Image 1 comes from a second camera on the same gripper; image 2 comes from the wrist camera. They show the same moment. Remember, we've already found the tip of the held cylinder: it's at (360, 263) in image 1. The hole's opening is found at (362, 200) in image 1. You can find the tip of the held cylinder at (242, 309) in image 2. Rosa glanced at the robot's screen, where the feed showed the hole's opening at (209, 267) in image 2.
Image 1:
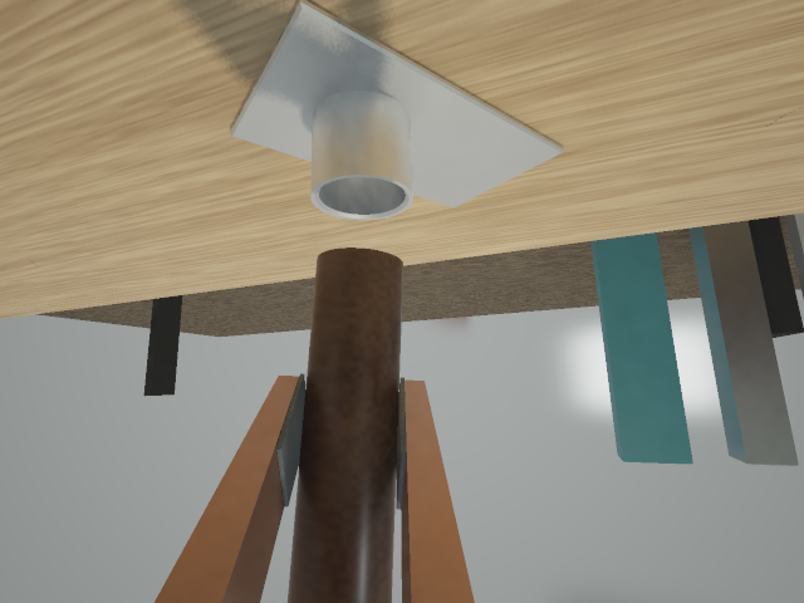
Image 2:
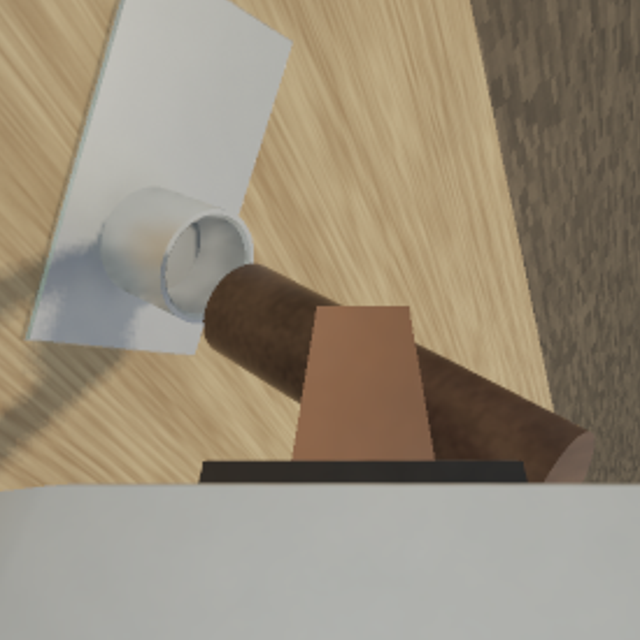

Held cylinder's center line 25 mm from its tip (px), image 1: (354, 364)
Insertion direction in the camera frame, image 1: [-0.03, -0.98, 0.20]
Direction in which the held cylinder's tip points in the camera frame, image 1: [0.03, -0.97, 0.23]
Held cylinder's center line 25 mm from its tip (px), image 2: (325, 356)
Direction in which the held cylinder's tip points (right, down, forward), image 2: [-0.74, -0.40, 0.53]
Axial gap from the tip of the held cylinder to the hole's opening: 21 mm
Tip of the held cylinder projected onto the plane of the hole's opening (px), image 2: (182, 282)
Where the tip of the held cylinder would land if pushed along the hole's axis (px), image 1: (360, 186)

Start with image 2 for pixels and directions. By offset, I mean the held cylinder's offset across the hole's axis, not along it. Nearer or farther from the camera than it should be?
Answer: nearer

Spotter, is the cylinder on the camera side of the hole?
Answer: Yes

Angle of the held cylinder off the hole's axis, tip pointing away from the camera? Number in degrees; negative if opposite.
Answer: -1

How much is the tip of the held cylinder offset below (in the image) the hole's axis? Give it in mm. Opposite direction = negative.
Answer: 6

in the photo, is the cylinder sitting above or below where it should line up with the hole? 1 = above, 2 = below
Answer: 2

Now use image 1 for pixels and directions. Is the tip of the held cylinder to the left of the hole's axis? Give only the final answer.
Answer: Yes

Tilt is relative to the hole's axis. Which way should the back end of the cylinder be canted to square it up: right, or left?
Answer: It should be canted right.

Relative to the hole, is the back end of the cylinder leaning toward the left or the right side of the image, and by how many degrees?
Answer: Toward the left side, 4 degrees
